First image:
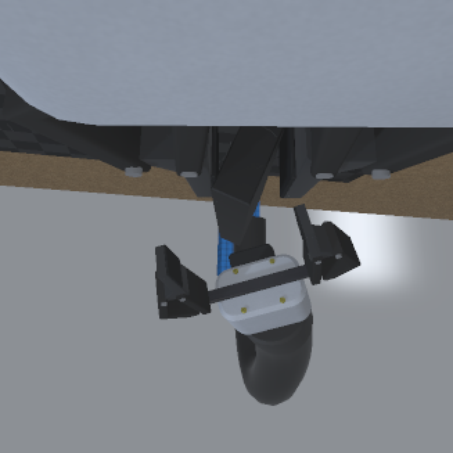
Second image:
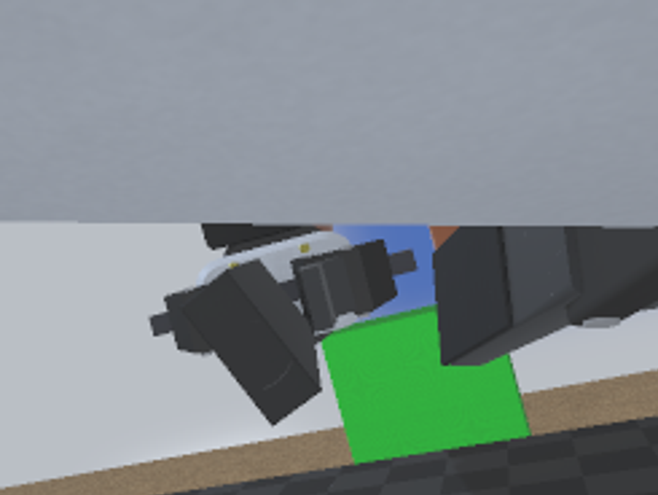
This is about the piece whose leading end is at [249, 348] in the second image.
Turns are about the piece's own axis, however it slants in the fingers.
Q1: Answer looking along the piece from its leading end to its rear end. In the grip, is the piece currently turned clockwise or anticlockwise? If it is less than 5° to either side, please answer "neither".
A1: anticlockwise
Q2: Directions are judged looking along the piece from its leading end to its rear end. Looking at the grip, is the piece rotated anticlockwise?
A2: yes
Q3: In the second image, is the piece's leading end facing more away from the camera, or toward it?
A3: toward
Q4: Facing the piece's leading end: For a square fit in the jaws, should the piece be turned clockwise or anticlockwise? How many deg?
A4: 24° clockwise
